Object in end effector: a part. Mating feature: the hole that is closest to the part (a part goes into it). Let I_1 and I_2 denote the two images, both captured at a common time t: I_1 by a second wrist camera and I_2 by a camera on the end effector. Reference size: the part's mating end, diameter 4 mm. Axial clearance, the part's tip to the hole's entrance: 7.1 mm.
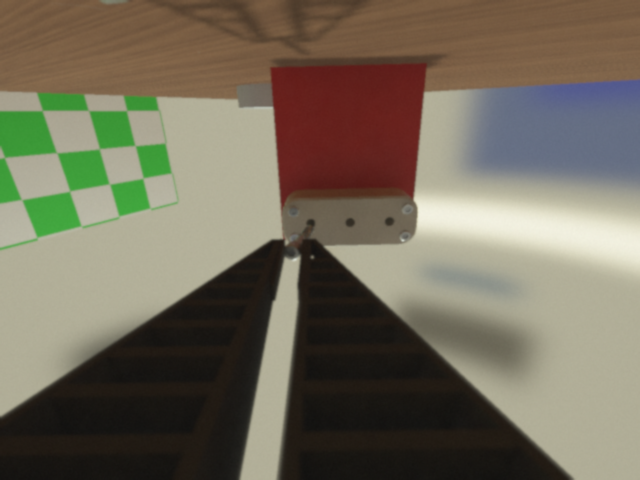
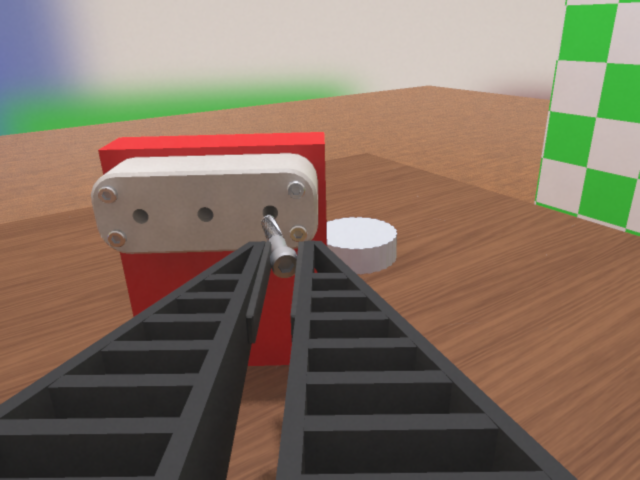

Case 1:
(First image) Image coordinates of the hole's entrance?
(310, 223)
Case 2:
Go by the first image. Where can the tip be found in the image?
(310, 228)
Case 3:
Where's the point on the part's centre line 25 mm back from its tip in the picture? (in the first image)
(291, 252)
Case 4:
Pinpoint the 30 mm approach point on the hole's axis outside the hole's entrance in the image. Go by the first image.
(308, 251)
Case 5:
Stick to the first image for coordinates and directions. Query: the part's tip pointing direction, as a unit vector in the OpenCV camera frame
[0.23, -0.36, 0.90]
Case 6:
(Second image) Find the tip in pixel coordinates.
(268, 222)
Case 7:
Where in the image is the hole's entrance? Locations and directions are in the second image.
(270, 212)
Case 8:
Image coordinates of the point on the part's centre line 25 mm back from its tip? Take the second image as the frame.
(285, 264)
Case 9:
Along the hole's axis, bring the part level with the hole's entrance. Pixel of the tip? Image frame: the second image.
(270, 212)
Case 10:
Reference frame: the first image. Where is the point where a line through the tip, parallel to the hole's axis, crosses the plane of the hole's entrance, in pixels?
(310, 223)
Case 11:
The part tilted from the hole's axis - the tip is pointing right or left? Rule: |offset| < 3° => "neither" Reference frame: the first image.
Right
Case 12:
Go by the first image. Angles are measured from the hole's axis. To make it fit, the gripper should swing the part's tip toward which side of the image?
Left
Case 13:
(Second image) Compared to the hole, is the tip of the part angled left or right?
Left.
